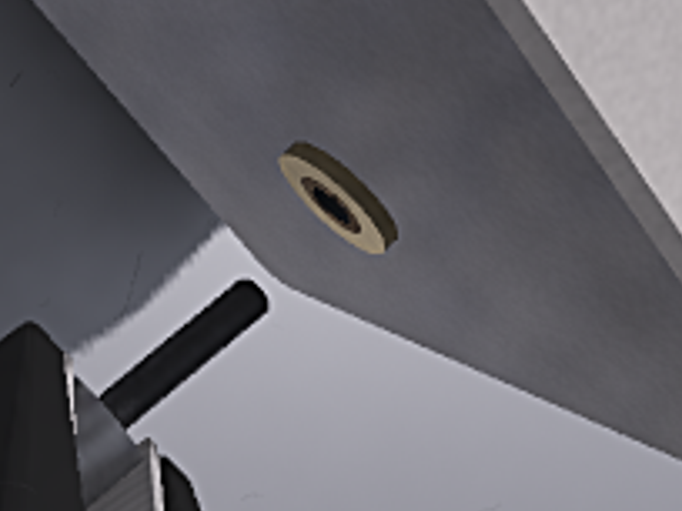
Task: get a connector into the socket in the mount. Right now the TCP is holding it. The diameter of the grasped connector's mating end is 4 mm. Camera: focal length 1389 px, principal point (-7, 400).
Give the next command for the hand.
Swing the connector's tail end 6 deg to the right and 4 deg further from the camera, pivoting on its tip. Shift the connector 0.8 mm to the left. Then guide it straight in.
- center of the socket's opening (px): (331, 205)
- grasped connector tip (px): (258, 291)
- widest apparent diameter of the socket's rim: 51 px
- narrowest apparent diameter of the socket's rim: 13 px
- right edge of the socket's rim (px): (350, 222)
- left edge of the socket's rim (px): (312, 187)
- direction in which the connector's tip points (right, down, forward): [0.77, -0.64, 0.05]
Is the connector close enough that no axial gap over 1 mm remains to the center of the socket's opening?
no
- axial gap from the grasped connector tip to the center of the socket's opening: 10.2 mm
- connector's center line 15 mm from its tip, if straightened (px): (143, 408)
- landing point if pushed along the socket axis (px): (337, 211)
